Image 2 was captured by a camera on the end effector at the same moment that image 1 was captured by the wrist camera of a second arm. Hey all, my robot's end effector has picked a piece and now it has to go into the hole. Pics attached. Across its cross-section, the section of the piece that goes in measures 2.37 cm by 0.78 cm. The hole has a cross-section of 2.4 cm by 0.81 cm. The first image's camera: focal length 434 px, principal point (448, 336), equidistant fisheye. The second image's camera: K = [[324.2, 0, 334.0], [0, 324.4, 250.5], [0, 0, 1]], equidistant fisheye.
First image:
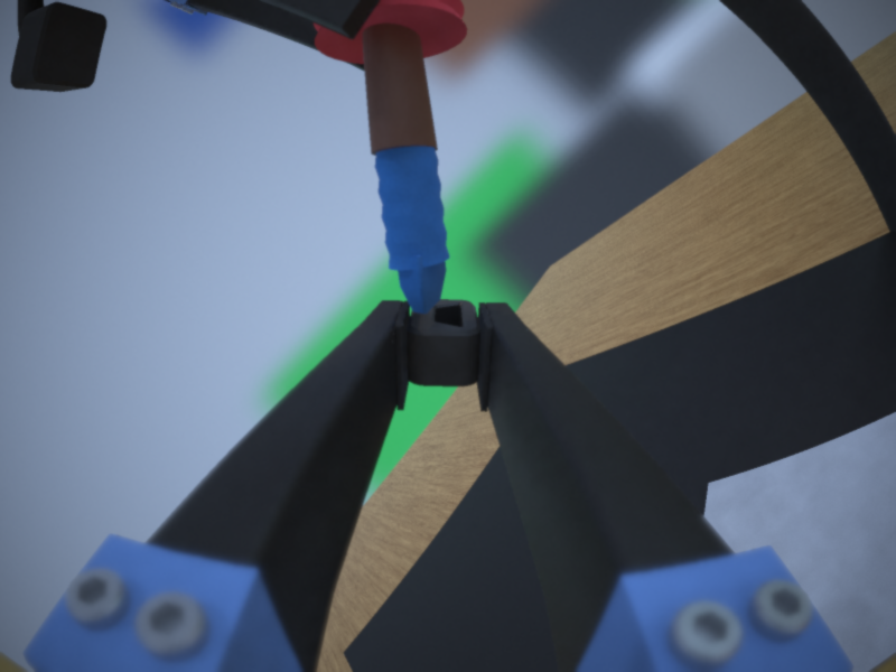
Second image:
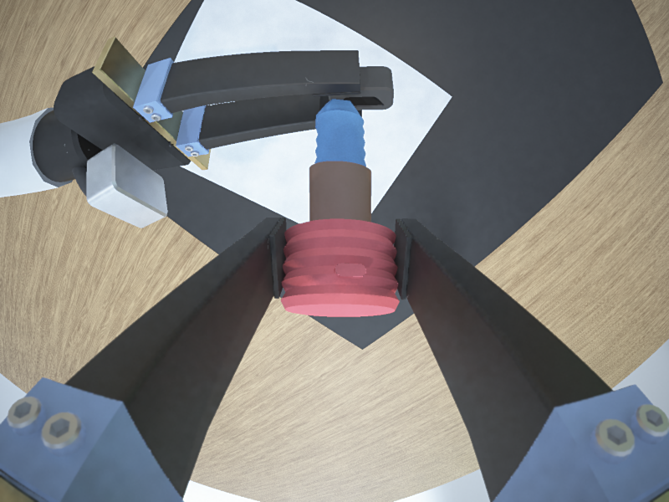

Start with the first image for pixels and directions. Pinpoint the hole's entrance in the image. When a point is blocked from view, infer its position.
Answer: (448, 313)
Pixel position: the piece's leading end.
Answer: (425, 306)
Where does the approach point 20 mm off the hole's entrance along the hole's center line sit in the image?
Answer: (450, 246)
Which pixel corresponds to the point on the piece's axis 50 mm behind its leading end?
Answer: (402, 121)
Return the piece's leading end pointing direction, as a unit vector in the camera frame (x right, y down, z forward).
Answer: [0.11, 0.94, 0.32]
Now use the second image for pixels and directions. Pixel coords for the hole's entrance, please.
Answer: (360, 102)
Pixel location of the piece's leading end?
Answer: (340, 103)
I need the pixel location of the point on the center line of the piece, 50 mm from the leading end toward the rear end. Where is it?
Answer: (340, 186)
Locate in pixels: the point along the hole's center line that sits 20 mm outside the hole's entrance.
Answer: (361, 133)
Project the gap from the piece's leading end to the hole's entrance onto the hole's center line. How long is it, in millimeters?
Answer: 5 mm
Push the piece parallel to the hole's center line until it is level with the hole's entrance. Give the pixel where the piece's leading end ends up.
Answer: (340, 95)
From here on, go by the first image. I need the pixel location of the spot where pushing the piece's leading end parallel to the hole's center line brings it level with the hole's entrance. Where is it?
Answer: (425, 323)
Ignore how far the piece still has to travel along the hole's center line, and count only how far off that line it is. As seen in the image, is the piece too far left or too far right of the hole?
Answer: Too far left
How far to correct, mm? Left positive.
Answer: -6 mm
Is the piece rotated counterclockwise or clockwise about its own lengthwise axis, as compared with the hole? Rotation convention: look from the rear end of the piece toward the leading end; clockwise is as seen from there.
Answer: clockwise
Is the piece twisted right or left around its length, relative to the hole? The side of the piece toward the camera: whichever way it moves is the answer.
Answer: left
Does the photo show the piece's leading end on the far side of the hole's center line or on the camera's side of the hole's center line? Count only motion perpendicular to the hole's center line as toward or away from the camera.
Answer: camera's side
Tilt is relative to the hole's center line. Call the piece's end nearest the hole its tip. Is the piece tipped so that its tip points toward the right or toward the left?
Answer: Its tip points toward the right.
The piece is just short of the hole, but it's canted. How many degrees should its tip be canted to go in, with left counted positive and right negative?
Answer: +7.7°
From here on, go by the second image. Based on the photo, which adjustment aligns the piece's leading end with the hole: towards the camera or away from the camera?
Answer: away
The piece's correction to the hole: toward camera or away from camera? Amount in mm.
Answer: Away from camera, 6 mm.
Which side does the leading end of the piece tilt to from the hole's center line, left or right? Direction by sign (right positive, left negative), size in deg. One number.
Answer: -0.6
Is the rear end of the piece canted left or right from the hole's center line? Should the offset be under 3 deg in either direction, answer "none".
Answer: none
